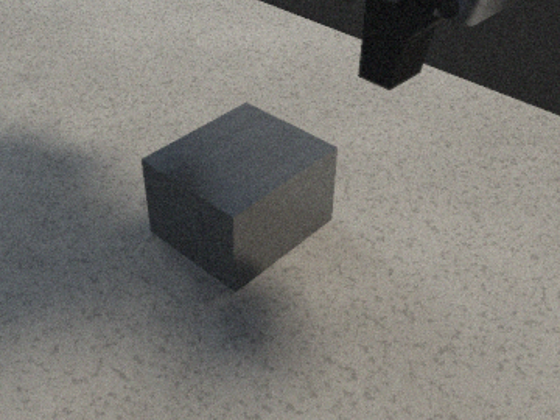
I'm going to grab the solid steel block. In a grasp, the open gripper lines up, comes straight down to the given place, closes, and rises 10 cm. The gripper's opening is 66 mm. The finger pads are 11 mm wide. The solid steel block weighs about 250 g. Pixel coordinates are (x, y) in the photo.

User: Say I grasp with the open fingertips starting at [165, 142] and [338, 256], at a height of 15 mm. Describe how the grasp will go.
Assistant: It's held firmly, and lifts cleanly.
